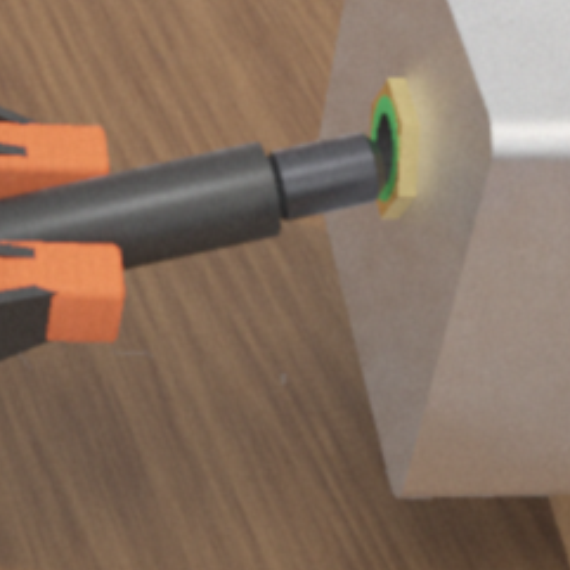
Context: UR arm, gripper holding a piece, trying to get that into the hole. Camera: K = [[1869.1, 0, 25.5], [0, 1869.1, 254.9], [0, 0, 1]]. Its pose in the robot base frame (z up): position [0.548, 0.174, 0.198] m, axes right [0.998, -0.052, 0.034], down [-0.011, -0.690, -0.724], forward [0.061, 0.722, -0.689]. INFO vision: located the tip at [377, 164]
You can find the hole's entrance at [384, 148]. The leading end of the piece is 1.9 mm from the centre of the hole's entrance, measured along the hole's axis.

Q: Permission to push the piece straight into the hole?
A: No. Tilt the piece's rear end 11.9 degrees toward the top of the picture, pivoting on its tip. Move the piece 2 mm toward the top of the picture and 4 mm away from the viewer. Then slide it straight in.

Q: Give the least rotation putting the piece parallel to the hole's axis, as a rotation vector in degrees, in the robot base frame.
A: [0, 10, -7]

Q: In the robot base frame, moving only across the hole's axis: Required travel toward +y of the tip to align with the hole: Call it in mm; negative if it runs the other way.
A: 4

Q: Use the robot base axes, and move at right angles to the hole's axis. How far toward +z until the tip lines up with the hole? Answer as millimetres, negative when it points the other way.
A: -1

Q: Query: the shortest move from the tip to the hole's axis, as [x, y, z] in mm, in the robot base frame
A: [0.0, 4.3, -1.1]

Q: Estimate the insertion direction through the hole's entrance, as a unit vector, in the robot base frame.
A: [1.00, 0.00, 0.00]

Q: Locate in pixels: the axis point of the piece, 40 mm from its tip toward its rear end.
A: [62, 234]

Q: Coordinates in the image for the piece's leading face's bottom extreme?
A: [382, 189]

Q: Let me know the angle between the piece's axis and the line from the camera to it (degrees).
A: 77.1 degrees

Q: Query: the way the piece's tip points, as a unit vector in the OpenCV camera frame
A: [0.98, -0.22, 0.03]

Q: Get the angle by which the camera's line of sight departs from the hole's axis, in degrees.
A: 75.7 degrees

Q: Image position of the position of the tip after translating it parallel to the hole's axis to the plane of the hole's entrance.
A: [392, 164]
